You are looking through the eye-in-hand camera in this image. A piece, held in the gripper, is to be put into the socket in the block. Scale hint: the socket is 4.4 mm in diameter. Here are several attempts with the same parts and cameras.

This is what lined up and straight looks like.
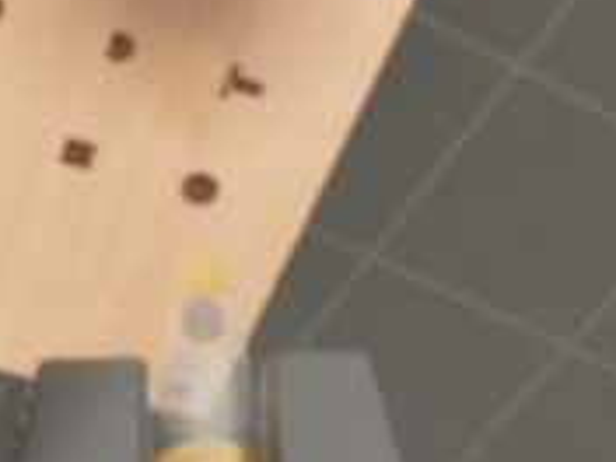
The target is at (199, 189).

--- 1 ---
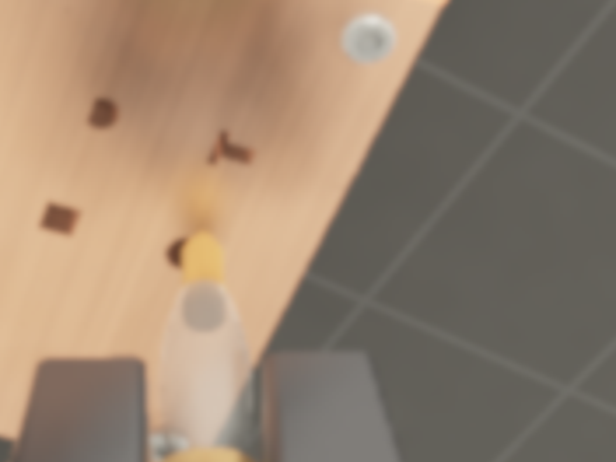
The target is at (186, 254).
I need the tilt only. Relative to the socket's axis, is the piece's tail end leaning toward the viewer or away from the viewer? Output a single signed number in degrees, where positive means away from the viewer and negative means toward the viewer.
2.8
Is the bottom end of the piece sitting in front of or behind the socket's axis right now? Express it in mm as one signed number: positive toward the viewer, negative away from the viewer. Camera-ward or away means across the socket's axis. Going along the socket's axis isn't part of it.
2.0
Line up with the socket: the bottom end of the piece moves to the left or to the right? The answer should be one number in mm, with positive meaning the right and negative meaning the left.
-1.6
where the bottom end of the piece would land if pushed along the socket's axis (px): (202, 238)
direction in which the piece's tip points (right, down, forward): [-0.04, -0.77, 0.64]

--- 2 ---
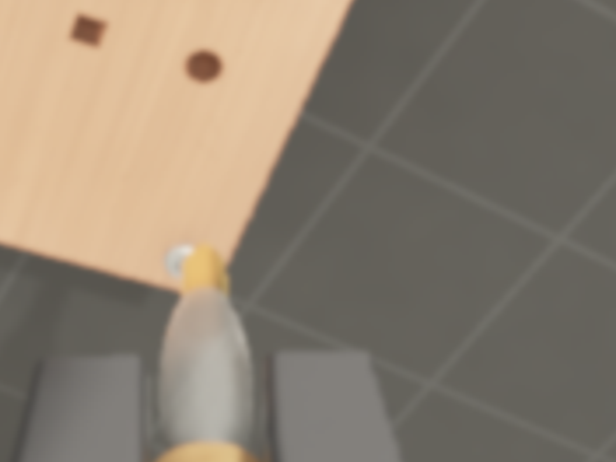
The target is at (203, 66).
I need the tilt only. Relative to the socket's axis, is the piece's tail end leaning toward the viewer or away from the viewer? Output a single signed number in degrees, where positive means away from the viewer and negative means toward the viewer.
0.1
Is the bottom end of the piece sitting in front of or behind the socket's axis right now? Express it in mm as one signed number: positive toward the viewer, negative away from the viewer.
-2.6
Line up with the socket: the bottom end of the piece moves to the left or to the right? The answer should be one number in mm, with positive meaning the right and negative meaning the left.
0.3
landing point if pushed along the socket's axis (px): (201, 86)
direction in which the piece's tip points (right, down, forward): [-0.03, -0.73, 0.68]

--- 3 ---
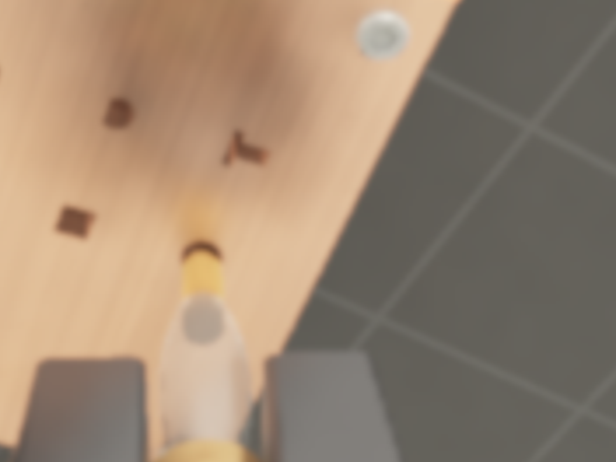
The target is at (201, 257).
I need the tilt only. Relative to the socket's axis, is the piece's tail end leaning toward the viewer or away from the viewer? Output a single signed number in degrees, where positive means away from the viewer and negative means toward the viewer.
0.0
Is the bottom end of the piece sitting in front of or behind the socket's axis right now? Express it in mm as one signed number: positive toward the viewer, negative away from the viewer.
0.0
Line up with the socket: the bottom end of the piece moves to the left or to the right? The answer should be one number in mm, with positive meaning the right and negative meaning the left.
0.0
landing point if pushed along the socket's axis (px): (201, 258)
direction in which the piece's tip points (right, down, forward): [-0.04, -0.71, 0.70]

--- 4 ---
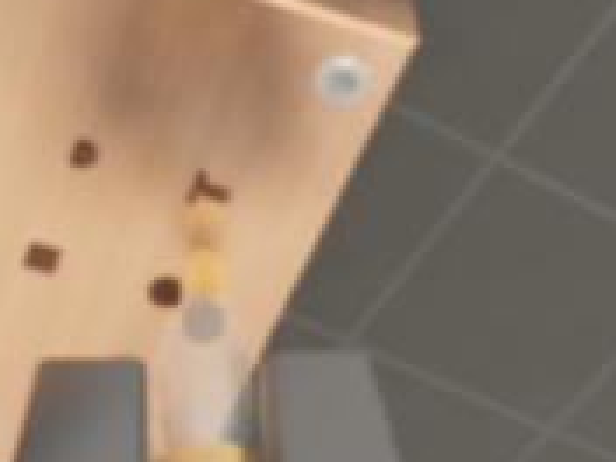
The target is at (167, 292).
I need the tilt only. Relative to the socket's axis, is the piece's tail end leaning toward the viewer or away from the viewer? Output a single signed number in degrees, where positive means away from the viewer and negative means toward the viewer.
0.0
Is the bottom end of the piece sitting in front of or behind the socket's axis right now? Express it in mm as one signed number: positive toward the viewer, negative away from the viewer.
5.0
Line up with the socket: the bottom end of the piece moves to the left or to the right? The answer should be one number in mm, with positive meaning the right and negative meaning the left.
-3.6
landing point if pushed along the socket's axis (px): (202, 253)
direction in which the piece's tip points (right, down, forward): [-0.04, -0.72, 0.70]

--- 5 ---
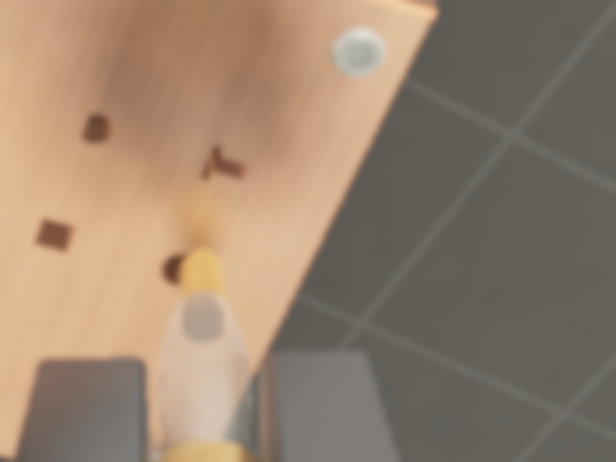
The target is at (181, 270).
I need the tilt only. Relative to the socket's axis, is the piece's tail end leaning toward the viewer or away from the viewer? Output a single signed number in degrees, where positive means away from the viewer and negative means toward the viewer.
0.0
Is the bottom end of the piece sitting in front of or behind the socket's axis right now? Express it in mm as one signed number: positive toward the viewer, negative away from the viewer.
1.9
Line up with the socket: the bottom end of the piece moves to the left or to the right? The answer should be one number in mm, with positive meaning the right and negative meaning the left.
-2.1
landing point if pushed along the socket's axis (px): (201, 255)
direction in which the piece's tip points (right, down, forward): [-0.04, -0.72, 0.70]

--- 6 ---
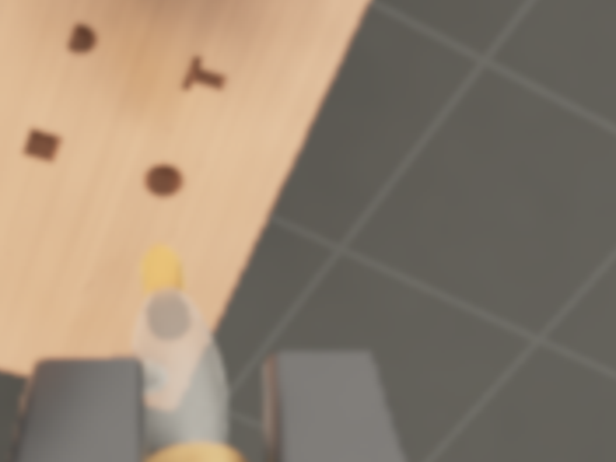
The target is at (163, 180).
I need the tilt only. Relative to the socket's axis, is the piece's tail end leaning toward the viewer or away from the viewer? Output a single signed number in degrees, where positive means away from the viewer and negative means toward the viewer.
1.5
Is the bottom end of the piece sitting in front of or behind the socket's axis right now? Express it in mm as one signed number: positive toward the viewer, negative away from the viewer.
1.0
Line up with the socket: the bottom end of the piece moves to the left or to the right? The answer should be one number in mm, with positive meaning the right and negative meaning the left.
0.5
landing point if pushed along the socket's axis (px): (159, 173)
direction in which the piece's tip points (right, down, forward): [-0.13, -0.73, 0.67]

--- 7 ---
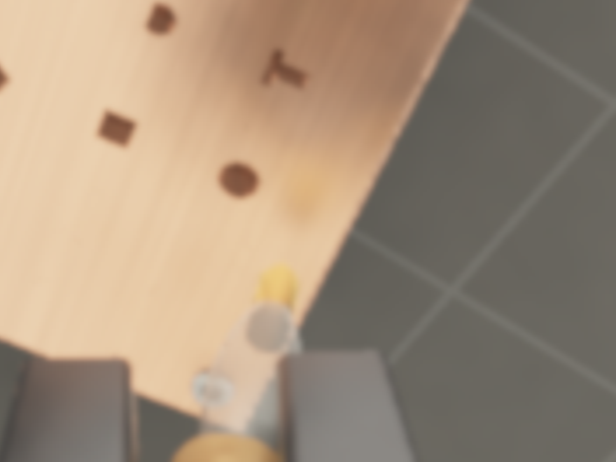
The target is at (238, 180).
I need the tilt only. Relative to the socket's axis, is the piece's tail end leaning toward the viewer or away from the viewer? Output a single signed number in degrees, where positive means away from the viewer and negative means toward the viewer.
-0.7
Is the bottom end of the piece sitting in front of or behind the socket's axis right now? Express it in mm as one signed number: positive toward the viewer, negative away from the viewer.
-5.8
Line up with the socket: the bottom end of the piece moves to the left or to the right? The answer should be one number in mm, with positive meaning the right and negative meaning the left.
-6.6
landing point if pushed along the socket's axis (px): (288, 243)
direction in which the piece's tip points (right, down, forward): [0.15, -0.66, 0.73]
